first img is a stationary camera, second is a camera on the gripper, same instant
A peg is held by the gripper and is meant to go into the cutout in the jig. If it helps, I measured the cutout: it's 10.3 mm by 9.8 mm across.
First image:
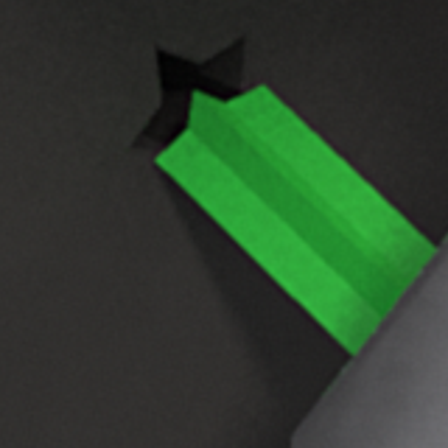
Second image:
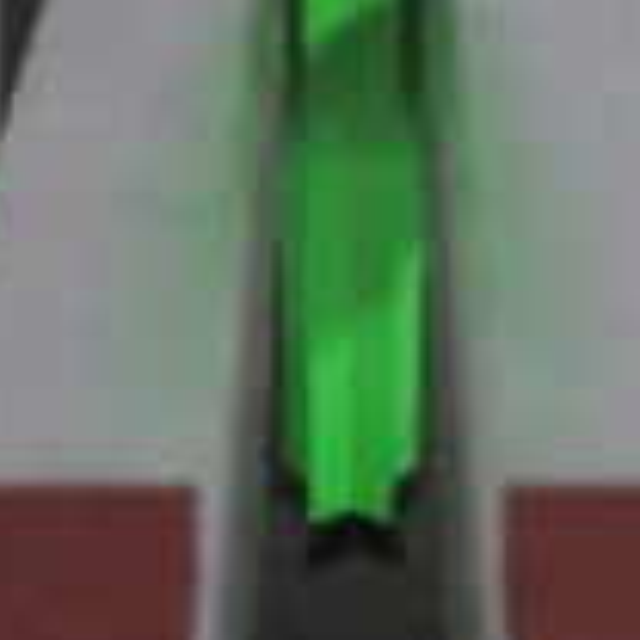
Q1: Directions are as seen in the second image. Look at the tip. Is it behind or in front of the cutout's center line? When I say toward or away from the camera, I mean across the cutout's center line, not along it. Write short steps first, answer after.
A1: The second image: tip at (351, 478), cutout at (351, 504)
The first image: tip at (216, 136), cutout at (204, 112)
Let g be the gap along the axis, d the offset away from the second image's camera, and s the offset to the right in the second image
s ≈ -0.1 mm
In the second image it looks 1.6 mm out along the axis: 0.37 g + 0.93 d = 1.6
In the first image it looks 1.2 mm out along the axis: 0.59 g + 0.28 d - 0.76 s = 1.2
Solving: g = 1.3 mm, d = 1.2 mm
Answer: Behind

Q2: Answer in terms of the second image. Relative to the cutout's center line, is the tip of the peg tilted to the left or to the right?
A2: Right

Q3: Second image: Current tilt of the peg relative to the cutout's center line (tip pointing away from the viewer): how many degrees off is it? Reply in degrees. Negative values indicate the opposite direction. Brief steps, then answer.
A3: If it were straight, the peg would be seen about 22° from end-on
It's seen about 39° from end-on
Its back end leans 39 - 22 = 17° away from the viewer, so its tip points toward the viewer
Answer: -17

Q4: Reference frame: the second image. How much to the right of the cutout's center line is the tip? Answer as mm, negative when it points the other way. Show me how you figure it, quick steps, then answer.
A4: Tip at (351, 478), cutout at (351, 504)
Gap along the axis ≈ 1.4 mm
Pushed straight in, it lands at (350, 487)
Its miss has a component of 1.8 px to the left
Scale that way ≈ 15.56 px/mm
Offset = 1.8 / 15.56 = 0.1 mm
Answer: -0.1

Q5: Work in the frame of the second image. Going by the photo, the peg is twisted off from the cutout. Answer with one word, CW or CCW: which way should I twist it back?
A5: CCW

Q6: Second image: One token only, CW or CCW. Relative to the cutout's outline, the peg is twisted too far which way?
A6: CW

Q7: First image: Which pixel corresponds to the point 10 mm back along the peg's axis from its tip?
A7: (307, 224)

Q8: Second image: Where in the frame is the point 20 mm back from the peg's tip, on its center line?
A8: (351, 262)

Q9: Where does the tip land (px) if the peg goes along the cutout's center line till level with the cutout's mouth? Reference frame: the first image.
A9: (204, 130)

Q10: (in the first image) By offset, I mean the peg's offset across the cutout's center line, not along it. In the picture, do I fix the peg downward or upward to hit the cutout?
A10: Fix it upward in the picture.

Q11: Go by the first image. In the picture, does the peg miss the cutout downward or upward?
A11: It misses downward in the picture.

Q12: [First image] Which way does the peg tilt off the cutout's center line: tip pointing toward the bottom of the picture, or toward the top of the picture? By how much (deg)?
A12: 14 degrees up

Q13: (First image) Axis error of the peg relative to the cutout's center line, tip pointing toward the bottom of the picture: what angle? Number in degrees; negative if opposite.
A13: -14
